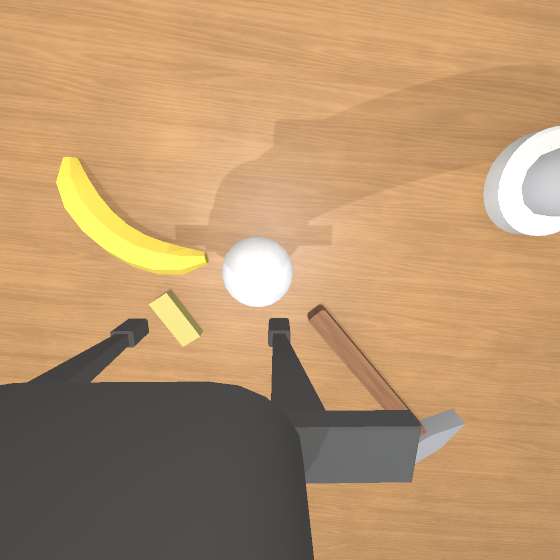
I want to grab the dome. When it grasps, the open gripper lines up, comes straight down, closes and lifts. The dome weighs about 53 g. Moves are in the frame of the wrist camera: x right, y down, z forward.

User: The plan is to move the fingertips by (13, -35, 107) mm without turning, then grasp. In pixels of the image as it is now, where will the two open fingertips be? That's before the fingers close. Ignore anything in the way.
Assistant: (223, 266) and (288, 266)

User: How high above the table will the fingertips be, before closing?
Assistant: 23 mm

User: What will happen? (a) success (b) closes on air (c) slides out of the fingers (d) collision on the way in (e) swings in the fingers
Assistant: c
